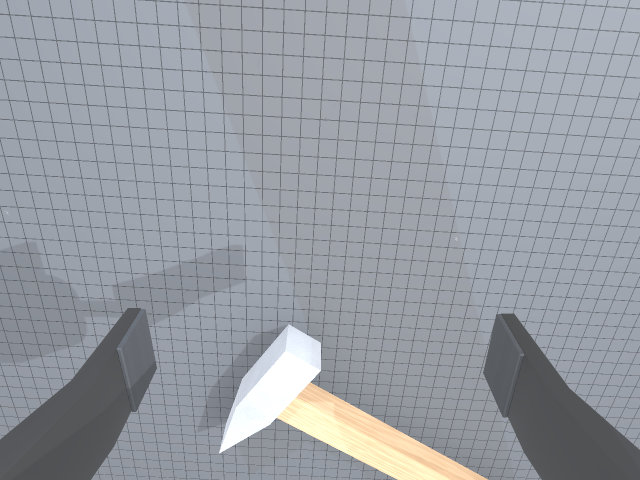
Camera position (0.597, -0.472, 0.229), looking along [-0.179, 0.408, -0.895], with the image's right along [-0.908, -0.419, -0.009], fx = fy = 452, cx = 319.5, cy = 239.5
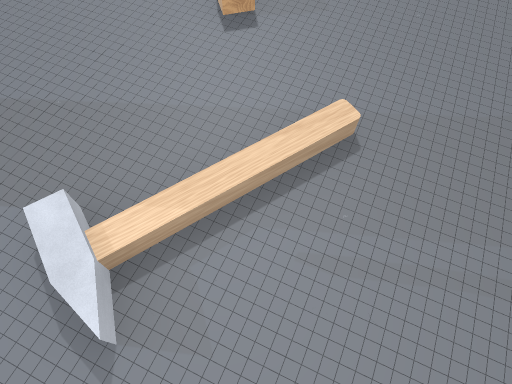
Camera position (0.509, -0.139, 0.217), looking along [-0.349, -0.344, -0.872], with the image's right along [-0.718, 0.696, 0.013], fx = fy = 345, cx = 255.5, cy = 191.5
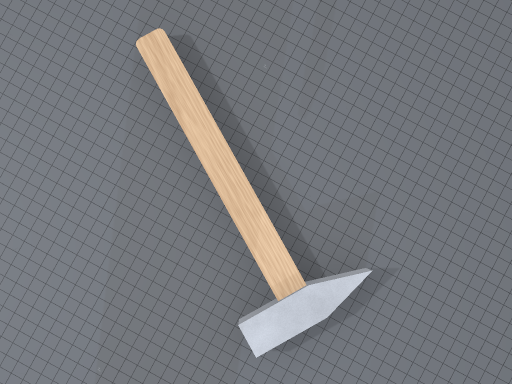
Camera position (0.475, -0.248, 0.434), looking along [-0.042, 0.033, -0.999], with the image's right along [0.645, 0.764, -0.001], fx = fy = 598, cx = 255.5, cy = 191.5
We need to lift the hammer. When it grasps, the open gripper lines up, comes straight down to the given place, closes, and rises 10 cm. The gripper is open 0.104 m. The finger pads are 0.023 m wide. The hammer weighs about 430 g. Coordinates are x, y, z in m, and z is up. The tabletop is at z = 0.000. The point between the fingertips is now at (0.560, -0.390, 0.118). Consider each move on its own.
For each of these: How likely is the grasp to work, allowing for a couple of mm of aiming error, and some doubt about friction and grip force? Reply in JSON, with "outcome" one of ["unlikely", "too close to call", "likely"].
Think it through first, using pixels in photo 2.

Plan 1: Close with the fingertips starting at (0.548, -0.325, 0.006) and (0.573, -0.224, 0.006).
Open fingertips: (21, 206) and (62, 351)
Their height above the table: 0.006 m
Way in: clear.
The fingers overlap it by 0.019 m from their tips.
They meet a corner or a slope.
That's too steep for friction to hold.
Answer: {"outcome": "unlikely"}

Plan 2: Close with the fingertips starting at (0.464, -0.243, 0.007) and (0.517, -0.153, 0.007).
Open fingertips: (193, 207) and (222, 375)
Their height above the table: 0.007 m
Way in: a finger hits the hammer at (207, 195).
Answer: {"outcome": "unlikely"}

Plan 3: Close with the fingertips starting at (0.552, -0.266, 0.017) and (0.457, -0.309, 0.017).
Open fingertips: (49, 266) and (142, 136)
Their height above the table: 0.017 m
Way in: a finger hits the hammer at (57, 271).
Answer: {"outcome": "unlikely"}
